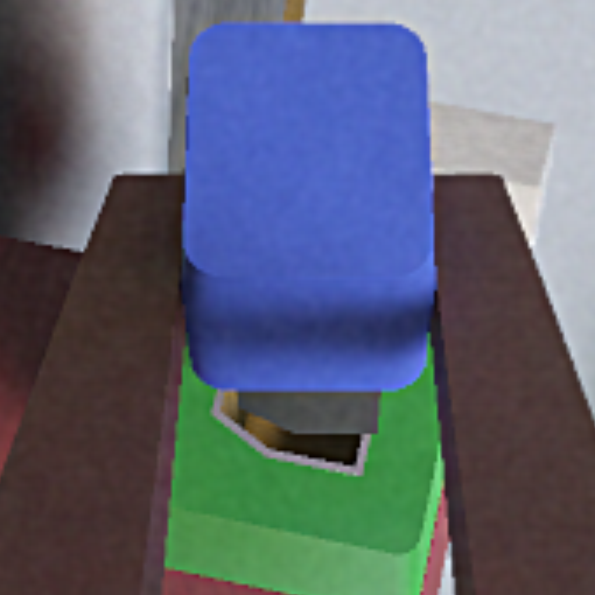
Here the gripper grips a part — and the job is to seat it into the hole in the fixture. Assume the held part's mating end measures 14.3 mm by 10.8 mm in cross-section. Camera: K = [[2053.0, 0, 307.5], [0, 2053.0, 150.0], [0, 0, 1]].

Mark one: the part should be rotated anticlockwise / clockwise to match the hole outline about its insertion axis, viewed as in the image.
clockwise
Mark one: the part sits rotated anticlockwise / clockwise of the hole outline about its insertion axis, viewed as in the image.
anticlockwise
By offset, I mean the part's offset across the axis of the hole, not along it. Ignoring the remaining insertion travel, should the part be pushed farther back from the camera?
No.
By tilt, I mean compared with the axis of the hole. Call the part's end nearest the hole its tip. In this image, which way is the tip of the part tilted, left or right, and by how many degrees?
Left, 2.7 degrees
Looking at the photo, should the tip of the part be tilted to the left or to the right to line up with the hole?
To the right.
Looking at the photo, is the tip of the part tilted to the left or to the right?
To the left.
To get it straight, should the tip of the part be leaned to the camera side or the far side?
Lean it 2.8° to the far side.
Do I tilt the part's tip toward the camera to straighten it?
No.
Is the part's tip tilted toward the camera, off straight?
Yes.
